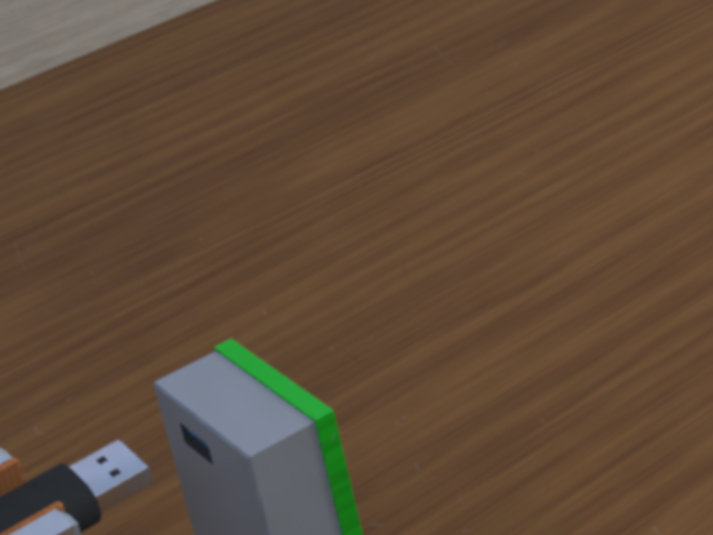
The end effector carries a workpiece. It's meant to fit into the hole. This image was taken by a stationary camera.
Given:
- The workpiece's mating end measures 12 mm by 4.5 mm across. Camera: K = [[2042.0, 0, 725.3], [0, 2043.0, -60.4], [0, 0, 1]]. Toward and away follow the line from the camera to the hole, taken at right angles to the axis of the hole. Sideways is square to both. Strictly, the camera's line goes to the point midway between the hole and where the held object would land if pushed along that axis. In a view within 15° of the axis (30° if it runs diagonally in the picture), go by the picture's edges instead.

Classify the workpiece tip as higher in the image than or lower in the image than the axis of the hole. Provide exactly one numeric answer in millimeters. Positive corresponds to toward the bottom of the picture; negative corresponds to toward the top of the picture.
-2.6

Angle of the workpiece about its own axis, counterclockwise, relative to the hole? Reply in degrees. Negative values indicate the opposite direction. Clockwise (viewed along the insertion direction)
-8

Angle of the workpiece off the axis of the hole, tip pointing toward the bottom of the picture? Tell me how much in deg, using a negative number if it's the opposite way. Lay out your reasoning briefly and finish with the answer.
Tip at (135, 460)
10 mm back along its center line: (90, 486)
If it were straight, that would be at (89, 484)
The difference has a component of 1.7 px toward the bottom of the picture
At about 5.06 px/mm, that's 1.7 / 5.06 = 0.3 mm
Its tail end leans asin(0.3 / 10) = 2° that way, so its tip points toward the top of the picture
Answer: -2

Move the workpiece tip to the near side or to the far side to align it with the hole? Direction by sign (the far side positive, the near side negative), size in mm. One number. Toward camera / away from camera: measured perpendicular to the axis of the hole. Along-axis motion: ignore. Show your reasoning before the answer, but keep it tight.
Tip at (135, 460), hole at (196, 443)
Gap along the axis ≈ 11.0 mm
Pushed straight in, it lands at (185, 435)
Its miss has a component of 6.5 px to the far side
Scale that way ≈ 1.49 px/mm
Offset = 6.5 / 1.49 = 4.4 mm
Answer: -4.4

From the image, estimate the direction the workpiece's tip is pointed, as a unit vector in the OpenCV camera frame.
[0.72, -0.35, 0.60]
